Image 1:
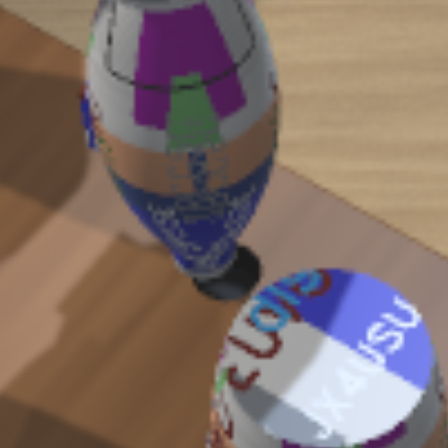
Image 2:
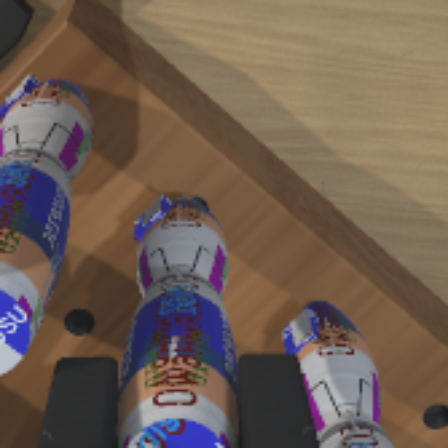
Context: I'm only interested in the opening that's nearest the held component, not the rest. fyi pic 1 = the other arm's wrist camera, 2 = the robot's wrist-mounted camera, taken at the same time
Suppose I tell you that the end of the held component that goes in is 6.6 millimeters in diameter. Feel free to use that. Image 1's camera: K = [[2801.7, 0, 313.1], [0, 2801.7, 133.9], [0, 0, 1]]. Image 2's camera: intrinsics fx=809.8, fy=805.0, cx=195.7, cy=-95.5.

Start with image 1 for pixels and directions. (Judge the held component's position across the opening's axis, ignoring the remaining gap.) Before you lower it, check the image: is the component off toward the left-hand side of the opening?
Yes

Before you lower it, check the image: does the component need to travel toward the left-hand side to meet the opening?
No

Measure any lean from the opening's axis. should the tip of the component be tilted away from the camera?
yes

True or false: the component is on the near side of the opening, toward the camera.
False

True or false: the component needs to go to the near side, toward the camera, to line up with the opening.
True

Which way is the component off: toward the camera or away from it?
Away from the camera, 1.1 mm.
